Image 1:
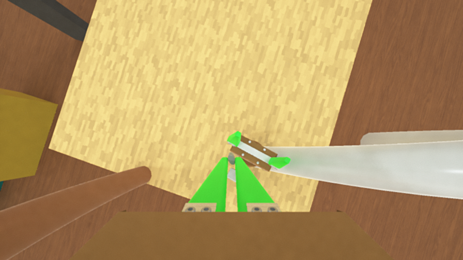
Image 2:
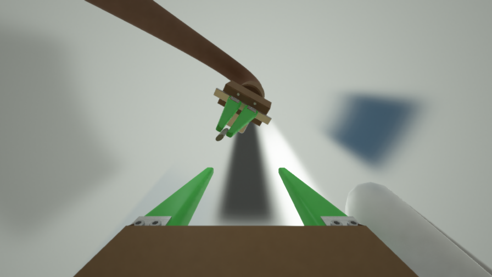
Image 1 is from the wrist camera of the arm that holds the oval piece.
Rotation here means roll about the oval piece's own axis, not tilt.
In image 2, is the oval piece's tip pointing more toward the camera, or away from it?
toward
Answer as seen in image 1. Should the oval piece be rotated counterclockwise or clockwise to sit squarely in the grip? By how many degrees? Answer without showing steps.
24 degrees clockwise
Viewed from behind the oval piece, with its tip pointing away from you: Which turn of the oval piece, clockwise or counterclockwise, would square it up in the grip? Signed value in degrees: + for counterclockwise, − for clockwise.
-24
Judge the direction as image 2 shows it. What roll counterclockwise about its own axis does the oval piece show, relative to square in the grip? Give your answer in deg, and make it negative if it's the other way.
-24
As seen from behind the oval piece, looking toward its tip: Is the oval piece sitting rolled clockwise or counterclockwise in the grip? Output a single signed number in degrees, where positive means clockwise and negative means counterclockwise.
-24
